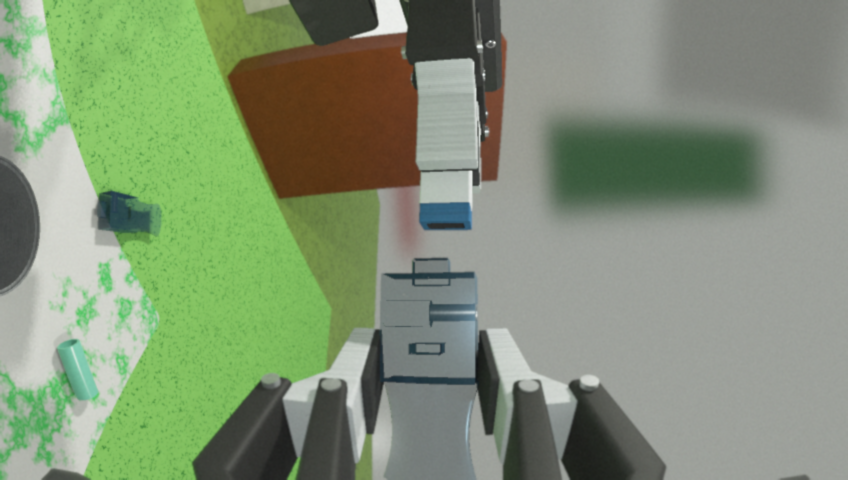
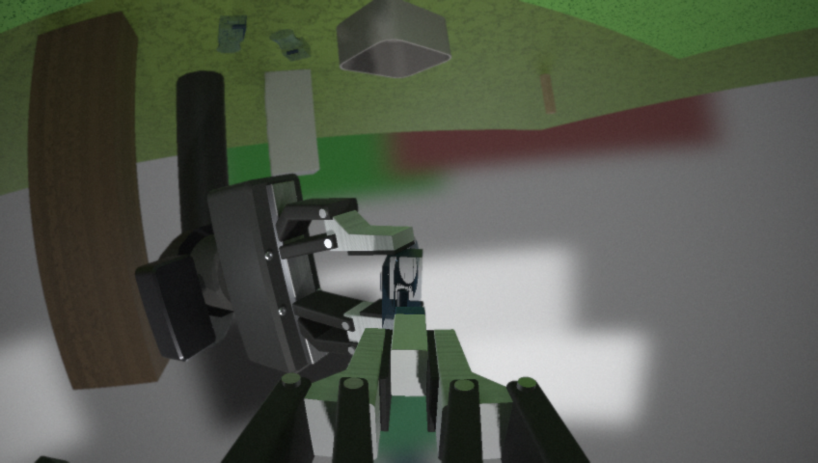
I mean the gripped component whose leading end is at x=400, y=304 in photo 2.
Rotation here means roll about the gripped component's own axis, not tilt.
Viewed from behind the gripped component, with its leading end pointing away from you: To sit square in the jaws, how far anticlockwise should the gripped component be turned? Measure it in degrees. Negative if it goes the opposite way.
-10.0
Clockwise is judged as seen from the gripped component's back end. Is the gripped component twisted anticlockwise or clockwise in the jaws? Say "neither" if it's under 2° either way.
Anticlockwise
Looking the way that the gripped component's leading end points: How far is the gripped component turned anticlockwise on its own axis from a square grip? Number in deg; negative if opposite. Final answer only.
10.0
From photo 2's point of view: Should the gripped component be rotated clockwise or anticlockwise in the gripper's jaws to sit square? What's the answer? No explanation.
Anticlockwise
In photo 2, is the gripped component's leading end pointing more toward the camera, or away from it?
Toward
